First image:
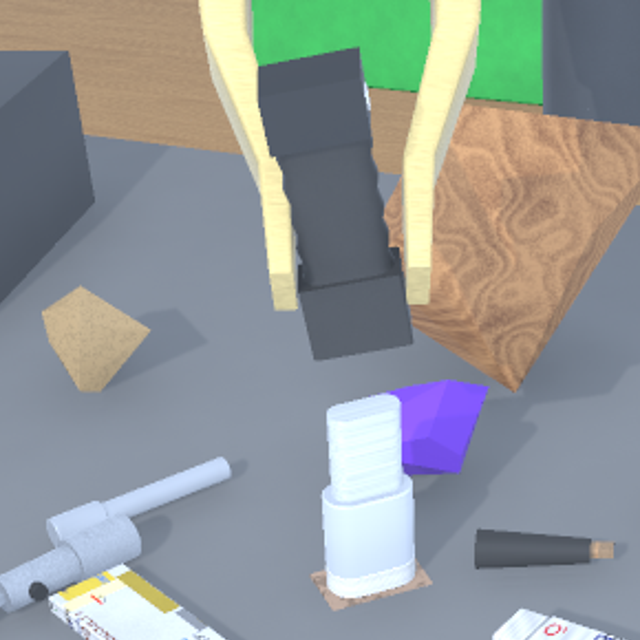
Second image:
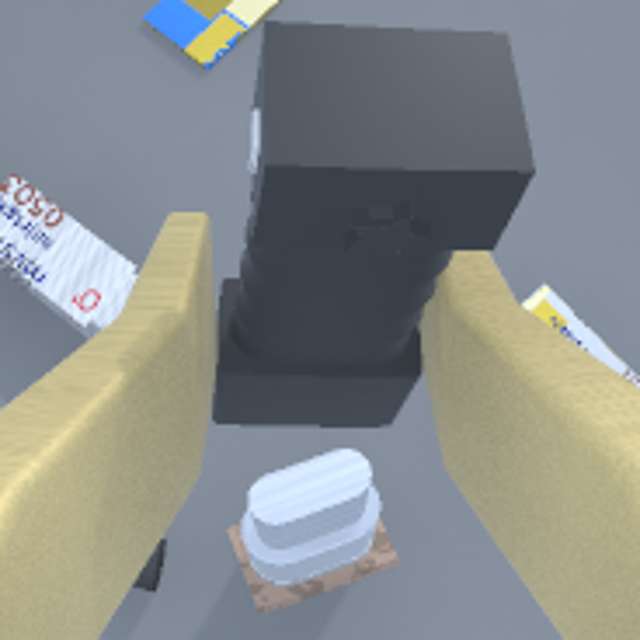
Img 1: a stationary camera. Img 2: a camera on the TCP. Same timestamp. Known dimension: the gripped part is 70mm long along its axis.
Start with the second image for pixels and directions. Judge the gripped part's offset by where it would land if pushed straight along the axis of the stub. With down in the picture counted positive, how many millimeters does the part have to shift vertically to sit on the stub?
9.7 mm

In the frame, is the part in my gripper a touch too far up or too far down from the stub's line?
up

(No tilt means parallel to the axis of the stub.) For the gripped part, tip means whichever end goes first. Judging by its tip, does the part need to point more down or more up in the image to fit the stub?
up

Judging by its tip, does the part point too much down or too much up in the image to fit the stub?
down

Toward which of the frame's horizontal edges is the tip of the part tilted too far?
Toward the bottom edge

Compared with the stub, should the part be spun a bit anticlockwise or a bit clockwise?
anticlockwise

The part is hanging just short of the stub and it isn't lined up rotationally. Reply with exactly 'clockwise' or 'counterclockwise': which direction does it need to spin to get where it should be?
counterclockwise

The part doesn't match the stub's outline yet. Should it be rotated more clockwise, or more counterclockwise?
It should be rotated more counterclockwise.

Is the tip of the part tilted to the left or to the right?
The tip is tilted to the left.
